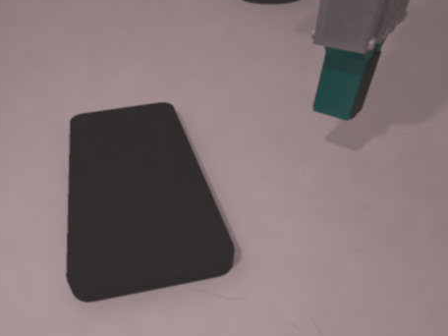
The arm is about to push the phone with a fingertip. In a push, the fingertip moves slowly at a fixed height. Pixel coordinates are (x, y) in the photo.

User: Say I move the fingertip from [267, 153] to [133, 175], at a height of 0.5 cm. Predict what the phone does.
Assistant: It slides along with almost no turn.

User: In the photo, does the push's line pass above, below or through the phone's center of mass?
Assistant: Through it

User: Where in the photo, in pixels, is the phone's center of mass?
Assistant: [134, 175]

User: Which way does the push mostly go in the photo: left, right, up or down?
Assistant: left
